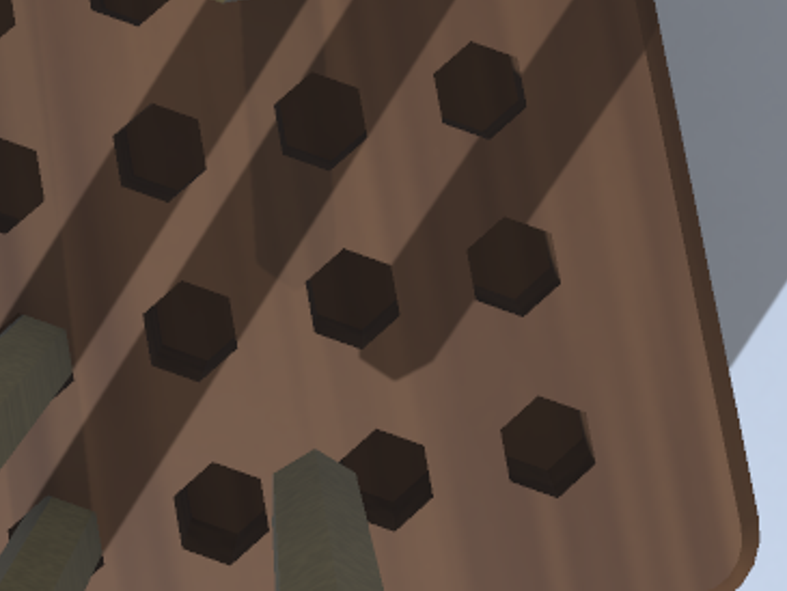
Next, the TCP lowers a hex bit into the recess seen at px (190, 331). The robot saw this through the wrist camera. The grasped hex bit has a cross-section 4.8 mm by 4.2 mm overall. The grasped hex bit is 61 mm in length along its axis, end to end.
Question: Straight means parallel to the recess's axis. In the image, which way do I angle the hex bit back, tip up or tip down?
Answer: Tip up
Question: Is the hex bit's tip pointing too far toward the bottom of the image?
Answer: Yes
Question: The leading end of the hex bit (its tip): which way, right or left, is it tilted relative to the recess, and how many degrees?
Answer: Left, 4°
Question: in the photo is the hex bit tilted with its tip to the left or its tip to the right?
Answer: left
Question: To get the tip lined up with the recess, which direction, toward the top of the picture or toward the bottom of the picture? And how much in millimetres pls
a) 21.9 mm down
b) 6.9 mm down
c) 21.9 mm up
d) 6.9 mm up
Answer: d
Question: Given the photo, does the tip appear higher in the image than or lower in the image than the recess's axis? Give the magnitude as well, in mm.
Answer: lower, 6.9 mm
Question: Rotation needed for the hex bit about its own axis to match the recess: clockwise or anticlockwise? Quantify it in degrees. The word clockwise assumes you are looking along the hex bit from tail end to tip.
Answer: anticlockwise, 12°
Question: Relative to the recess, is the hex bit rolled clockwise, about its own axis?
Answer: yes
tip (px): (313, 496)
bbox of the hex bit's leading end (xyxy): [272, 450, 355, 543]
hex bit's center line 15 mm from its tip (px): (325, 583)
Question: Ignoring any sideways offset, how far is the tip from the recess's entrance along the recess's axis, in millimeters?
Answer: Can't tell exactly when looking along the axis: roughly 0 to 11 mm. A look from the side would settle it.
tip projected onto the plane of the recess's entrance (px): (317, 459)
